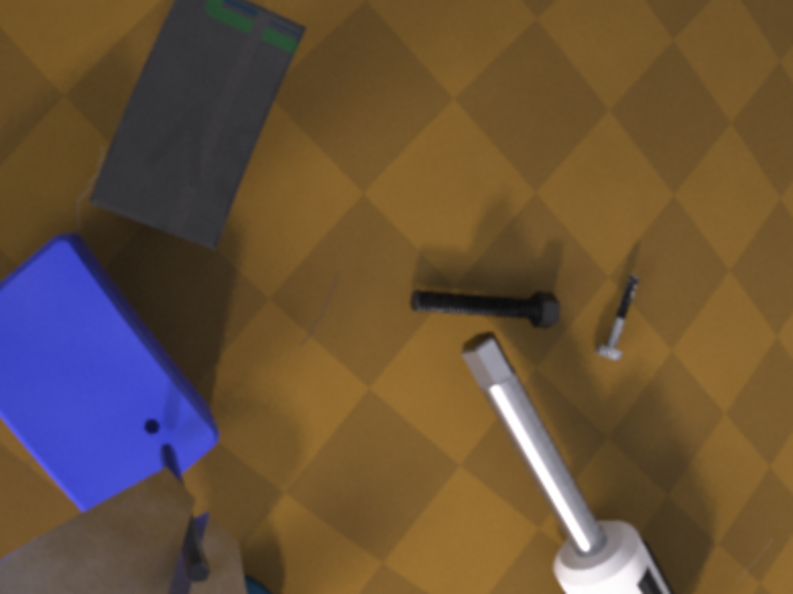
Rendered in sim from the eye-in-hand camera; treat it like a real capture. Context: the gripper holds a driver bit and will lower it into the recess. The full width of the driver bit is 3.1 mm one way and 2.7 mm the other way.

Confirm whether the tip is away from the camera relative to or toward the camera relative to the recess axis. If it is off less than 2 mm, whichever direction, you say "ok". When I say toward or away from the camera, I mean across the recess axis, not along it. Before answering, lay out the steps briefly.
Tip at [166, 450], recess at [152, 426]
Gap along the axis ≈ 2.3 mm
Pushed straight in, it lands at [166, 447]
Its miss has a component of 21.9 px away from the camera
Scale that way ≈ 5.16 px/mm
Offset = 21.9 / 5.16 = 4.2 mm
Answer: away
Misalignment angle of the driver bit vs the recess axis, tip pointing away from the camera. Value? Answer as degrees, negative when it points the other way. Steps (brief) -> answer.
If it were straight, the driver bit would be seen about 16° from end-on
It's seen about 18° from end-on
Its rear end leans 18 - 16 = 2° away from the camera, so its tip points toward the camera
Answer: -2
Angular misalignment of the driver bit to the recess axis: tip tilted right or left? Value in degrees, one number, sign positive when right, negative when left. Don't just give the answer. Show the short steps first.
Tip at [166, 450]
50 mm back along its center line: [197, 567]
If it were straight, that would be at [188, 560]
The difference has a component of 7.4 px right
At about 7.51 px/mm, that's 7.4 / 7.51 = 1.0 mm
Its rear end leans asin(1.0 / 50) = 1° that way, so its tip points left
Answer: -1
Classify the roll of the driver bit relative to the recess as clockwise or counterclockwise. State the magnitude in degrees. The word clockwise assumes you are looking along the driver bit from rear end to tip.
Unclear from this view: probably between 25° clockwise and 5° counterclockwise. A closer look or another angle would help.
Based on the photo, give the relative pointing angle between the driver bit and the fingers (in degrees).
35°
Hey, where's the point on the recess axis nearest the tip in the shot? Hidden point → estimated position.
[152, 429]
